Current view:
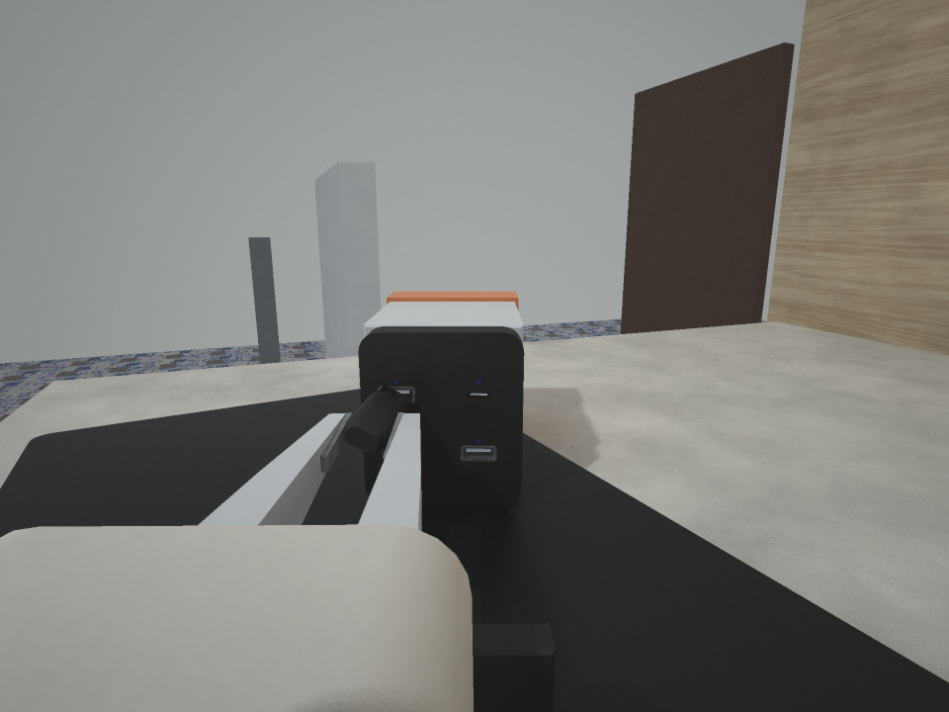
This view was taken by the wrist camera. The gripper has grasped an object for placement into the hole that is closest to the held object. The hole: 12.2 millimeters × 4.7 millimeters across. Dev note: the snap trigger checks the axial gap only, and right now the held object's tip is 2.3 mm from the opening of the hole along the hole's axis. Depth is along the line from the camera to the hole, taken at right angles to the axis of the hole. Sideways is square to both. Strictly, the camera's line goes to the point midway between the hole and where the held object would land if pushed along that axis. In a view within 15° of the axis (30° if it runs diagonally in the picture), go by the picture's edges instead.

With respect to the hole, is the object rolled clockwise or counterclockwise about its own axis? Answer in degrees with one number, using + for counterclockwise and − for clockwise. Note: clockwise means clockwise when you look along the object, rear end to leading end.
-26
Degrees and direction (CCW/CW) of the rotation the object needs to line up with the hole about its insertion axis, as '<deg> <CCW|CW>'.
26 CCW
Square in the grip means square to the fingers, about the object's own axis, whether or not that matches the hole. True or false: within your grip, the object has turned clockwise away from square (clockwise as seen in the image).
True
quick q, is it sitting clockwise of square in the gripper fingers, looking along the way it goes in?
yes
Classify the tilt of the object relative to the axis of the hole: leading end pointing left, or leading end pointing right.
Right
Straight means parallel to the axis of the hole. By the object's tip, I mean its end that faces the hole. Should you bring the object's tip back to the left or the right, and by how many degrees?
The left, 4°
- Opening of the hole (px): (396, 394)
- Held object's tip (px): (395, 396)
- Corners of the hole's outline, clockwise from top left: (380, 388), (412, 388), (412, 400), (381, 400)
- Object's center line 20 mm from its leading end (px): (382, 413)
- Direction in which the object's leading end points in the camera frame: [0.11, -0.23, 0.97]
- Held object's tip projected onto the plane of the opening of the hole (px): (396, 394)
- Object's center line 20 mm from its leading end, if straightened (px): (387, 414)
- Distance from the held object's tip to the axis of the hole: 0.0 mm
